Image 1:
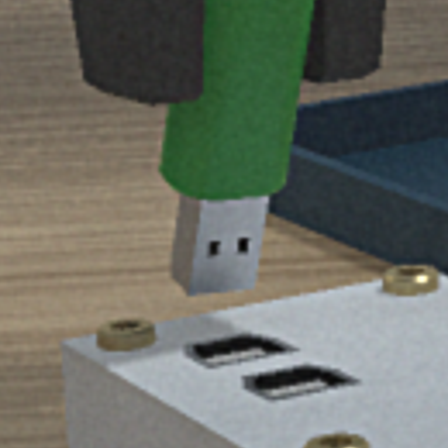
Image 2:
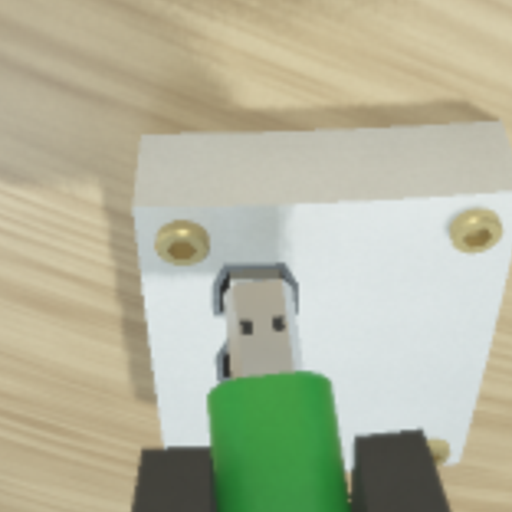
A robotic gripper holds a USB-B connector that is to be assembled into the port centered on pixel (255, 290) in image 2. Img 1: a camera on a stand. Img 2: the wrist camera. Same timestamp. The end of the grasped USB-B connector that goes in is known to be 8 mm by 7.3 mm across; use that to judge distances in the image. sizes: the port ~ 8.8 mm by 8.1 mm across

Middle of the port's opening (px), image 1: (234, 349)
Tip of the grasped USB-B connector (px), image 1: (206, 278)
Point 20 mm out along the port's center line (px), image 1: (222, 167)
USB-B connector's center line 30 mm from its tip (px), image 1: (244, 26)
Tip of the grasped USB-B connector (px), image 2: (257, 292)
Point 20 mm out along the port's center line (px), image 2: (256, 421)
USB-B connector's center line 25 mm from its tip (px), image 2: (281, 498)
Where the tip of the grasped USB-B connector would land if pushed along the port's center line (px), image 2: (257, 253)
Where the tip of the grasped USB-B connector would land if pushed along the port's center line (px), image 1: (210, 334)
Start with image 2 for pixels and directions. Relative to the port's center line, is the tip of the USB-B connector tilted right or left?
Left
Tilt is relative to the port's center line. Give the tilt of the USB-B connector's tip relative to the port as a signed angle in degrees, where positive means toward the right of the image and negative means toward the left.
-5°
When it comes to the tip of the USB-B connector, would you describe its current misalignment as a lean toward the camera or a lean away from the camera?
Toward
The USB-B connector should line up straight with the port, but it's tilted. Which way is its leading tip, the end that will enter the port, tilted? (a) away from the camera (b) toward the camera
b
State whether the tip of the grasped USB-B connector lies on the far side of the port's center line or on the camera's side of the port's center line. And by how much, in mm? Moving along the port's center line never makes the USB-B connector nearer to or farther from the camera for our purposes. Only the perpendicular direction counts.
Camera's side, 7.0 mm
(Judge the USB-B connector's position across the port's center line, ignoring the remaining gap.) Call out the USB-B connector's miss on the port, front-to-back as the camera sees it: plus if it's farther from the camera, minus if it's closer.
-7.0 mm
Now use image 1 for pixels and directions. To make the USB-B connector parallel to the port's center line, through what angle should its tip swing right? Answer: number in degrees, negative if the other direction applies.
11
